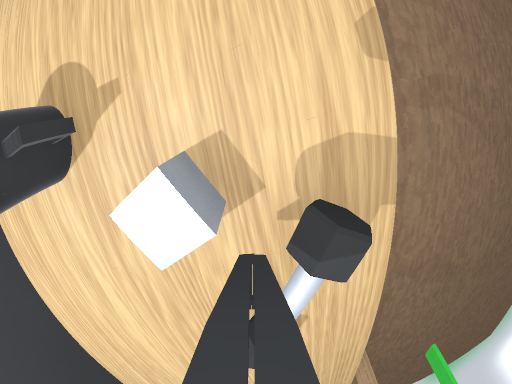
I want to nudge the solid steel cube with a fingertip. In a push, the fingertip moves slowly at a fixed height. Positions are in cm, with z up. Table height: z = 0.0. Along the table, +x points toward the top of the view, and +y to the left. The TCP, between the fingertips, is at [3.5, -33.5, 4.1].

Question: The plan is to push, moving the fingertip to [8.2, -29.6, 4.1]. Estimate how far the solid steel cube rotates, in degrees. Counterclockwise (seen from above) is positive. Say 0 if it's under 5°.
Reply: 48
